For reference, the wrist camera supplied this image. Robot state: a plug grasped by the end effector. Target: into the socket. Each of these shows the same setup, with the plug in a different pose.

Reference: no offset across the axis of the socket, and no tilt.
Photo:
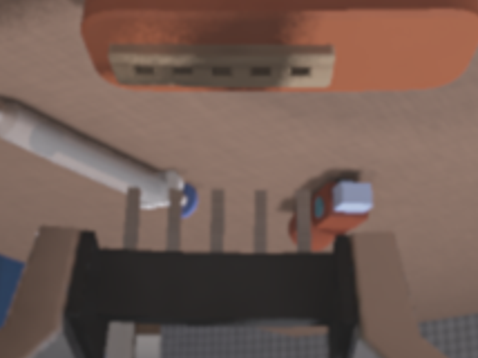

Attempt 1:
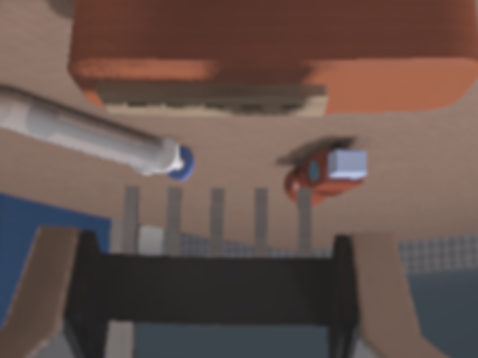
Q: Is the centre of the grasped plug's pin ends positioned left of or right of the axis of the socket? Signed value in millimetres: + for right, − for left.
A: +1

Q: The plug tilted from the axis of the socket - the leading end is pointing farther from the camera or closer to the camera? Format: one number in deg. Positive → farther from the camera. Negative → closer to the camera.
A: -2.1

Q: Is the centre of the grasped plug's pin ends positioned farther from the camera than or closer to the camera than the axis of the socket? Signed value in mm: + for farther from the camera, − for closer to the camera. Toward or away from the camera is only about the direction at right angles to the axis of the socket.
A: -7

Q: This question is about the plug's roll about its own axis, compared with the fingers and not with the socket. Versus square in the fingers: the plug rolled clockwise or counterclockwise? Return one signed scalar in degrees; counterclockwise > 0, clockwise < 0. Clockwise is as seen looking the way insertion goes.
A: 0.0

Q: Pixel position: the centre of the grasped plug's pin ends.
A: (217, 188)

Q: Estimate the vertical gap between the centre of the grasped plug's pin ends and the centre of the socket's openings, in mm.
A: 18

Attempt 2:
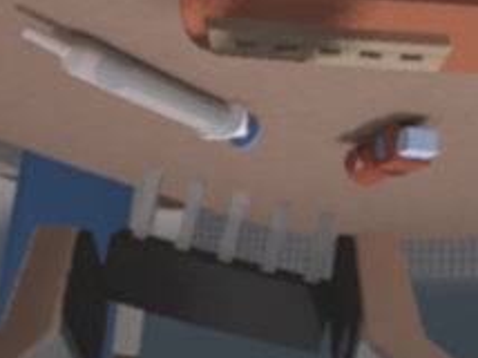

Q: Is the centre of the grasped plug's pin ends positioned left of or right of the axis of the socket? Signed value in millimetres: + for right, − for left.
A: -14

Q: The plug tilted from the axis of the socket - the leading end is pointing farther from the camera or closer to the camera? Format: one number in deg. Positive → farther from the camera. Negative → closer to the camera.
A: -15.9

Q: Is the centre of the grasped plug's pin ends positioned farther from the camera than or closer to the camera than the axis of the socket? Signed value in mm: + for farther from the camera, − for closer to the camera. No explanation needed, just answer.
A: +1

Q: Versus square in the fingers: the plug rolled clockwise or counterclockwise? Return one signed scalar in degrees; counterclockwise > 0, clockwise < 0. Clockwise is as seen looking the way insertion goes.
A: +3.2

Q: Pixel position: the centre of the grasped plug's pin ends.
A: (241, 192)

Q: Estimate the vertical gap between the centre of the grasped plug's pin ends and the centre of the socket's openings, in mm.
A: 28

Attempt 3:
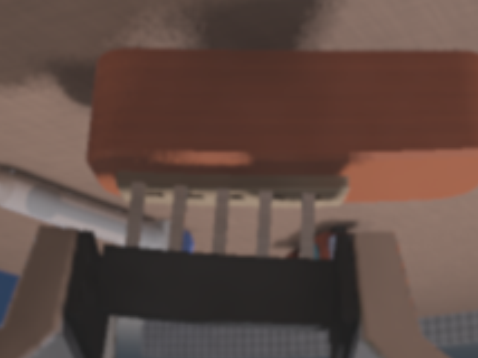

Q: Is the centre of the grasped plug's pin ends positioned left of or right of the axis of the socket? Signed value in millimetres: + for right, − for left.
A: -2

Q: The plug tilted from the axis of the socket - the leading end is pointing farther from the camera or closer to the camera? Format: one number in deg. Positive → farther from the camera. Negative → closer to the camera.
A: 0.0

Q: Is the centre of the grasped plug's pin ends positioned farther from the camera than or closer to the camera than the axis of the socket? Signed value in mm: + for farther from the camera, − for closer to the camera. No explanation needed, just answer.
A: -9

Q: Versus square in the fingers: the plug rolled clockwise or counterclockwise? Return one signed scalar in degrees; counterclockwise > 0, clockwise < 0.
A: 0.0

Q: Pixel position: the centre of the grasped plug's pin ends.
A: (223, 190)

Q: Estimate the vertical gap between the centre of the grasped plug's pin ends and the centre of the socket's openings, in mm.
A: 1

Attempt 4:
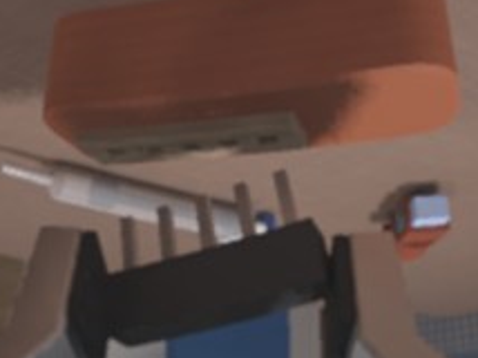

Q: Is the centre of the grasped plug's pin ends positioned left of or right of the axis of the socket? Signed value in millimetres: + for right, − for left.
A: +3

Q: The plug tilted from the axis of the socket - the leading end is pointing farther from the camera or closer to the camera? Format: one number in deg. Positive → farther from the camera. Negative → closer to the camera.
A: +14.4

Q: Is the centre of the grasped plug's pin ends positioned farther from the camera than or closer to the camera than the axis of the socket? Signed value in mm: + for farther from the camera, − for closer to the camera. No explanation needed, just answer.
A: -1

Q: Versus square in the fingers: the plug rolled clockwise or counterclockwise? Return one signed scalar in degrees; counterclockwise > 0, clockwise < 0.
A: +18.7

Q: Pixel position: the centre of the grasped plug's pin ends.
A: (202, 197)

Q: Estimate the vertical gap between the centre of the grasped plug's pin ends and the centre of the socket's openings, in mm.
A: 11

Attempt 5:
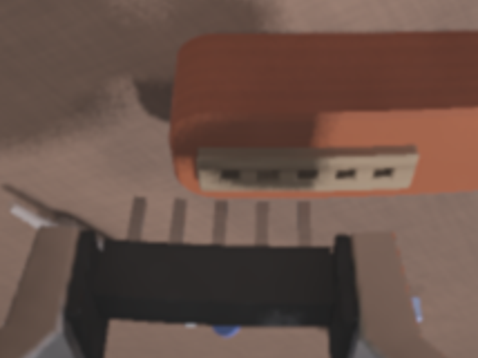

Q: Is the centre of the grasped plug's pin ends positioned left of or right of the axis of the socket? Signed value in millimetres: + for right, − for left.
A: -17

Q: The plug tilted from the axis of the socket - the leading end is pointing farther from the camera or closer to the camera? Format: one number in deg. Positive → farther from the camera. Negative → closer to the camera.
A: +10.6

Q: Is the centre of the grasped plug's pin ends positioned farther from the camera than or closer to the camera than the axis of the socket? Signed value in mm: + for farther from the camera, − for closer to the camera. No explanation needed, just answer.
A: -5

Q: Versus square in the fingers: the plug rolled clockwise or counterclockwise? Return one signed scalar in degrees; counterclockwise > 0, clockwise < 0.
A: -0.1

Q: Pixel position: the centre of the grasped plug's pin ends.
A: (221, 203)

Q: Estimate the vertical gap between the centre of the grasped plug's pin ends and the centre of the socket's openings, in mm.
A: 9

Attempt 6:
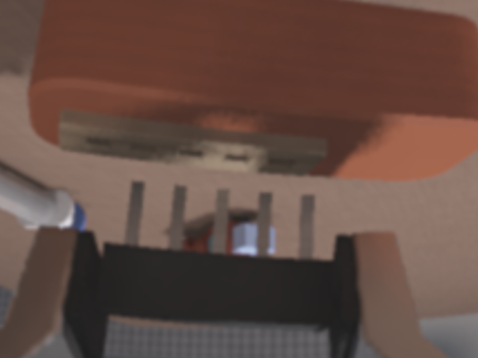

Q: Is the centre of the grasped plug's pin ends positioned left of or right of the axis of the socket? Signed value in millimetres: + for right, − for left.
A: +6

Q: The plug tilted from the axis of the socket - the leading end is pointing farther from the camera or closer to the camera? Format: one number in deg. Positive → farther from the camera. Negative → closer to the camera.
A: +0.2

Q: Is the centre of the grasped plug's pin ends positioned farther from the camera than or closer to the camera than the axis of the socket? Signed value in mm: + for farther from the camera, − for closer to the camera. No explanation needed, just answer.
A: +14

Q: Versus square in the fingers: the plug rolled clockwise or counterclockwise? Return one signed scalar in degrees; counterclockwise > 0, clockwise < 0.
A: -4.6

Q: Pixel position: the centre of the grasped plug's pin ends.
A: (223, 190)

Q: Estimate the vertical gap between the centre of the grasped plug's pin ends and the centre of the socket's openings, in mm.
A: 2

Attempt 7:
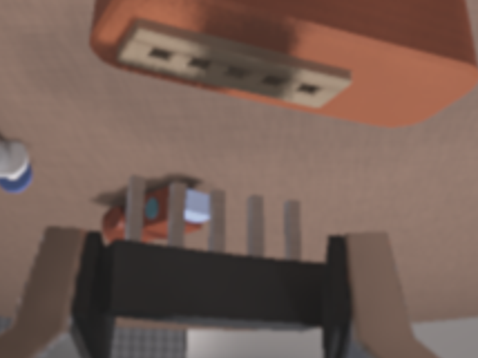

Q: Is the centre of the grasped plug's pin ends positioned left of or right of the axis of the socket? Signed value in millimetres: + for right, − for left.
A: -3

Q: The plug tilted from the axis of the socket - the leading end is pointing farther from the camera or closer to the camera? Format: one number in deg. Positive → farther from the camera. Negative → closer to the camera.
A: -0.2

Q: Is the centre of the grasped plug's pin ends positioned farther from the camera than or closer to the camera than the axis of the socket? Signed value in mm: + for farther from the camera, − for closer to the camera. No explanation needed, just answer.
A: +7

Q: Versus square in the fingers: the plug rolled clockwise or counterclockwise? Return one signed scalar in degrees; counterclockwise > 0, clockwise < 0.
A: -26.8

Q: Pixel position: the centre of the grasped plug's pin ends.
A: (217, 191)

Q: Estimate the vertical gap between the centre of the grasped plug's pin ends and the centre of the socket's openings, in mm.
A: 22
